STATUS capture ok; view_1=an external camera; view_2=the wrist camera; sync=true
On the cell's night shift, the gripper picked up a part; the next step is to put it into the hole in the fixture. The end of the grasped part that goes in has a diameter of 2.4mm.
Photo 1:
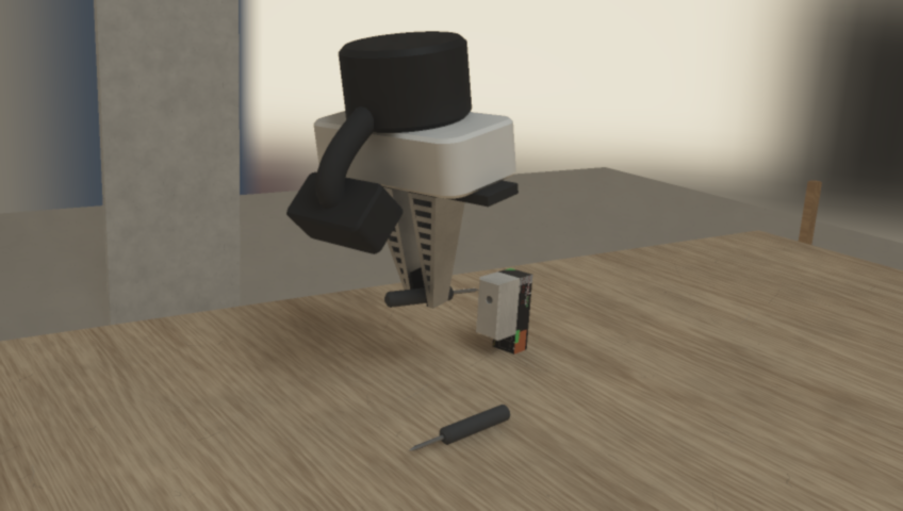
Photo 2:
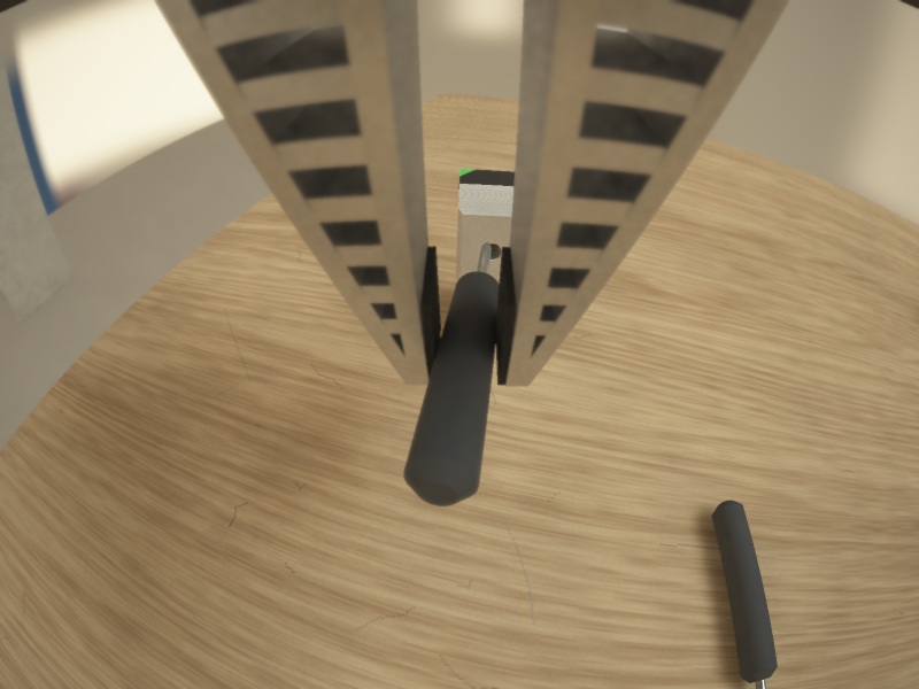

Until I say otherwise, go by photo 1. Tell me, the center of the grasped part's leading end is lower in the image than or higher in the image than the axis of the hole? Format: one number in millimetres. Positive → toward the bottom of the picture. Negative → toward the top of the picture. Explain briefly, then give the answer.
Leading end at (478, 289), hole at (489, 299)
Gap along the axis ≈ 8.4 mm
Pushed straight in, it lands at (487, 286)
Its miss has a component of 12.7 px toward the top of the picture
Scale that way ≈ 1.68 px/mm
Offset = 12.7 / 1.68 = 7.6 mm
Answer: -7.6
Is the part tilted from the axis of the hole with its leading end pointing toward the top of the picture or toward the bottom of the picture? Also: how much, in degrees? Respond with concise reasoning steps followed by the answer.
Leading end at (478, 289)
50 mm back along its center line: (413, 296)
If it were straight, that would be at (420, 307)
The difference has a component of 11.8 px toward the top of the picture
At about 1.81 px/mm, that's 11.8 / 1.81 = 6.5 mm
Its rear end leans asin(6.5 / 50) = 7° that way, so its leading end points toward the bottom of the picture
Answer: down, 7°
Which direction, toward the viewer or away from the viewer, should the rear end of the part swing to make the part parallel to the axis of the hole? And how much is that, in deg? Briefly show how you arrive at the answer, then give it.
Leading end at (478, 289)
50 mm back along its center line: (413, 296)
If it were straight, that would be at (420, 307)
The difference has a component of 4.1 px away from the viewer
At about 1.26 px/mm, that's 4.1 / 1.26 = 3.3 mm
Its rear end leans asin(3.3 / 50) = 4° that way, so its leading end points toward the viewer
Answer: toward, 4°
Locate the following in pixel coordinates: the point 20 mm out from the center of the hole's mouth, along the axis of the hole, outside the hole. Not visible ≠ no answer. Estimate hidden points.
(467, 306)
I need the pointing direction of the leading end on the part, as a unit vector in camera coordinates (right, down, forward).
[0.74, -0.06, 0.67]
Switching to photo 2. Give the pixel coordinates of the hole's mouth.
(492, 252)
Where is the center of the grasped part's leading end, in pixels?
(487, 242)
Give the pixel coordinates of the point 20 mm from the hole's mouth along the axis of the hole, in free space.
(495, 296)
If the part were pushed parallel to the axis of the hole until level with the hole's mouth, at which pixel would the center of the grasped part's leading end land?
(486, 226)
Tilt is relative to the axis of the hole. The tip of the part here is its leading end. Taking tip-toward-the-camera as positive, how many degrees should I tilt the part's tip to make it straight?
6 degrees
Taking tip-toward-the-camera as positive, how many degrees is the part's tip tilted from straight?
-6 degrees
